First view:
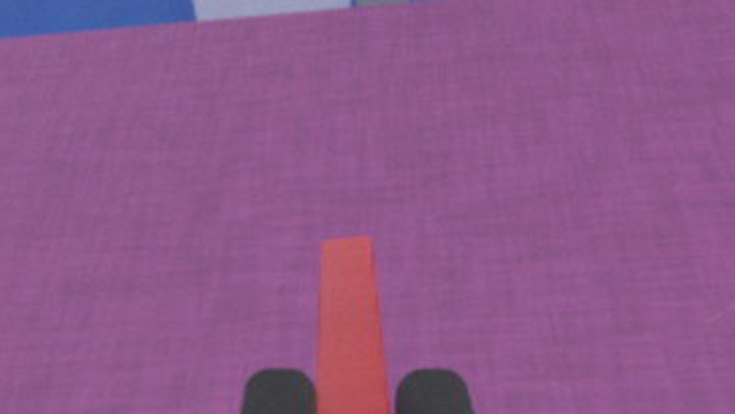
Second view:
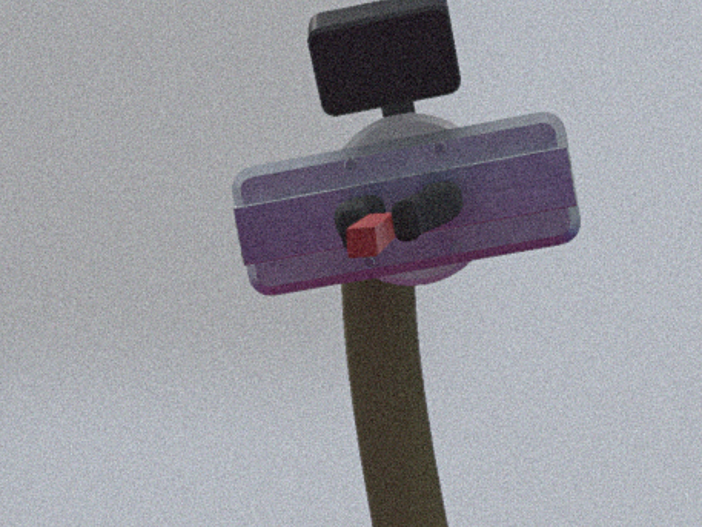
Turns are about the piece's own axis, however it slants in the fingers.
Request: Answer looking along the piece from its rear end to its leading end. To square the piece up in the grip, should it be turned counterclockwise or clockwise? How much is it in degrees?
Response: clockwise, 7 degrees

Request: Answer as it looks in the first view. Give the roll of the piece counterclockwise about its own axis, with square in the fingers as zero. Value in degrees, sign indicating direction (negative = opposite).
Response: 7

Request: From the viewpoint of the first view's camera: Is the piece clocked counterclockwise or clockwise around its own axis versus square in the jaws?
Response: counterclockwise

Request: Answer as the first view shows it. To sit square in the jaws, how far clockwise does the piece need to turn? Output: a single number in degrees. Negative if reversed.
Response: 7
